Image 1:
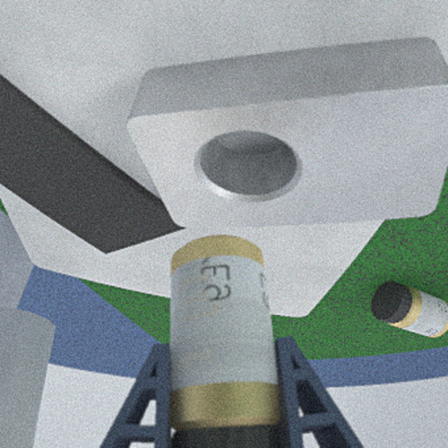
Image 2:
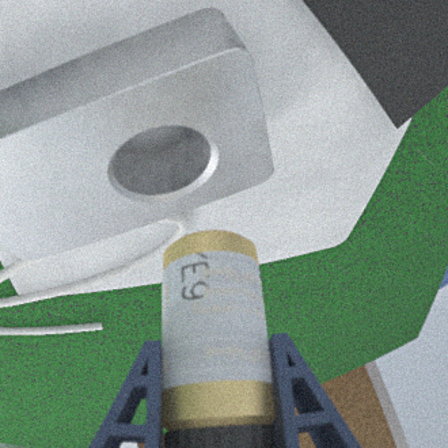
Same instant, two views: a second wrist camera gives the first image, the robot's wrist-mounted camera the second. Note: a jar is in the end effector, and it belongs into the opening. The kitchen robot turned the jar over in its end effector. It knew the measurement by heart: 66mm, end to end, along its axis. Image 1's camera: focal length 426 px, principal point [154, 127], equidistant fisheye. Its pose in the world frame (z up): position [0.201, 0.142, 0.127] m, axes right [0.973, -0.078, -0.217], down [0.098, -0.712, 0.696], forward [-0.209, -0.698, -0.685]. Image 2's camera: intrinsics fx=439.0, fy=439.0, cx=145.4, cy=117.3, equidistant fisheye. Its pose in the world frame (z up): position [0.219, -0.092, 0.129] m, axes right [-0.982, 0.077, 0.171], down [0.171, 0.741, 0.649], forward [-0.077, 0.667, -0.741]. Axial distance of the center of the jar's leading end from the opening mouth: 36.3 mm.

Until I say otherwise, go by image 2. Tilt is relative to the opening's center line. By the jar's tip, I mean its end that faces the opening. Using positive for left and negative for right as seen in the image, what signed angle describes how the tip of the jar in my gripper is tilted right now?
-11.4°
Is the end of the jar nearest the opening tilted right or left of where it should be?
right
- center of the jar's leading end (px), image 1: [216, 255]
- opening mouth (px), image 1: [247, 169]
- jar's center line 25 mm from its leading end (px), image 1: [221, 330]
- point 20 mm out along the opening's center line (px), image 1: [243, 215]
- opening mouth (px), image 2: [163, 167]
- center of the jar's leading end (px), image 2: [209, 250]
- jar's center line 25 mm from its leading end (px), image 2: [214, 328]
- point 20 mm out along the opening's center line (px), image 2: [176, 212]
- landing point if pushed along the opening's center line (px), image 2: [182, 164]
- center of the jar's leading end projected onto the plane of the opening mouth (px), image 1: [229, 167]
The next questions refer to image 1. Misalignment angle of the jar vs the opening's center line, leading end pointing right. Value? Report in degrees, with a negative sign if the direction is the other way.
-11.3
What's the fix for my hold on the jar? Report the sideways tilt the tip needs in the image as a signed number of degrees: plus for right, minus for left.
11.3°
